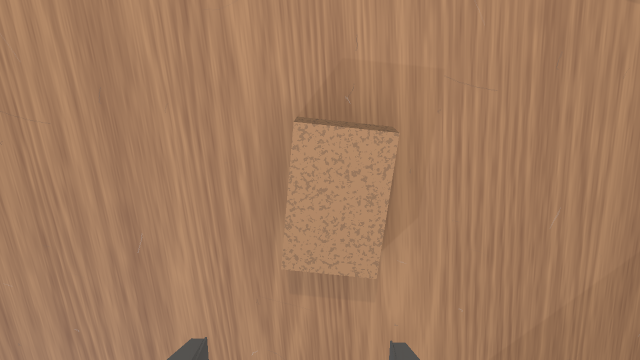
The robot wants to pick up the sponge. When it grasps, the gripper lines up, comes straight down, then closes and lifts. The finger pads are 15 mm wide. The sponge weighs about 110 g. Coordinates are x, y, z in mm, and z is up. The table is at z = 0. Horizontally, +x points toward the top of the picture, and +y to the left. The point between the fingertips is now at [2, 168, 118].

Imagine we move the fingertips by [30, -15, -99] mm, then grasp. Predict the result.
It's held firmly, and lifts cleanly.

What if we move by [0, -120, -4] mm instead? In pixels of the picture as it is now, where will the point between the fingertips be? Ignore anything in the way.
[600, 352]

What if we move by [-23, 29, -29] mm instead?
[243, 353]

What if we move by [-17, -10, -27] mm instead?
[325, 346]

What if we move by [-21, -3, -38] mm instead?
[310, 337]

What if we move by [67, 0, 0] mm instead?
[295, 191]
